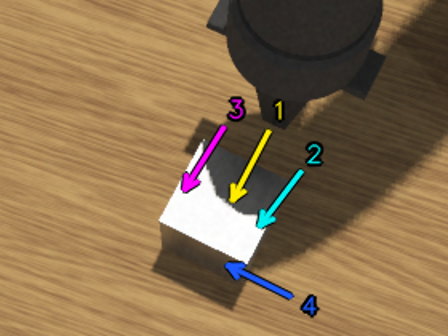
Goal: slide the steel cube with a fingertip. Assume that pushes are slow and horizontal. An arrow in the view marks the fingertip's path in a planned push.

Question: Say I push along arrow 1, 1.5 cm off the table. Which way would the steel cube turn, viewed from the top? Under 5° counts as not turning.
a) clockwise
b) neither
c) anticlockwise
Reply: b
